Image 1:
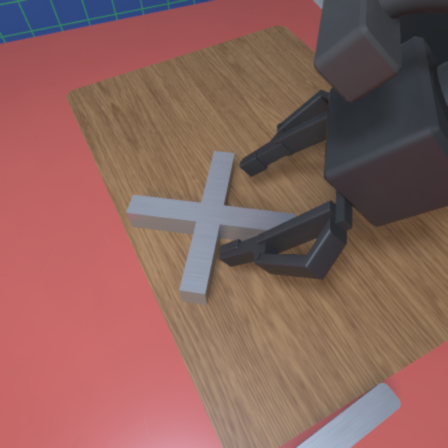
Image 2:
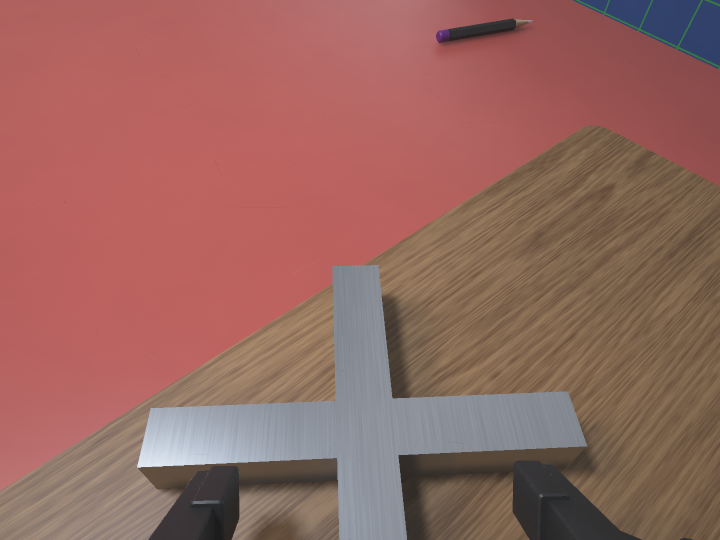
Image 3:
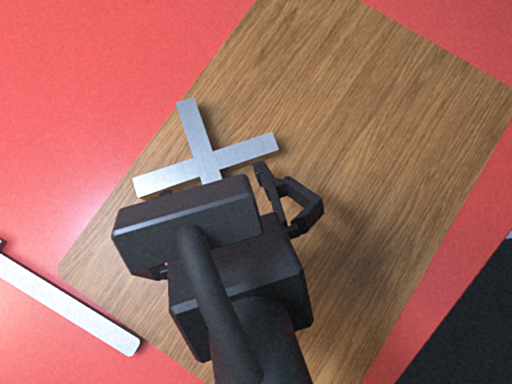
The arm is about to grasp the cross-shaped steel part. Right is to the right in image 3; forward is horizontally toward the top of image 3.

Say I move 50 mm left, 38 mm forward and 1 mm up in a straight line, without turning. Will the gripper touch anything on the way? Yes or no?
No
